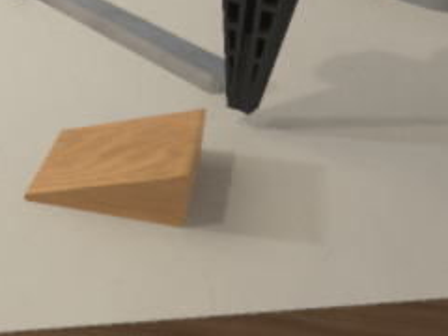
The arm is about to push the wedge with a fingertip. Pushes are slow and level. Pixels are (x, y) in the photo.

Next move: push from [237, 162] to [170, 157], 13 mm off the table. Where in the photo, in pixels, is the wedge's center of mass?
[137, 164]

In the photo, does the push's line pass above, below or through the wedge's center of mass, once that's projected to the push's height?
Through it

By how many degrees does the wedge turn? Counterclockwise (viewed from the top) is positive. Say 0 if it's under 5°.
0
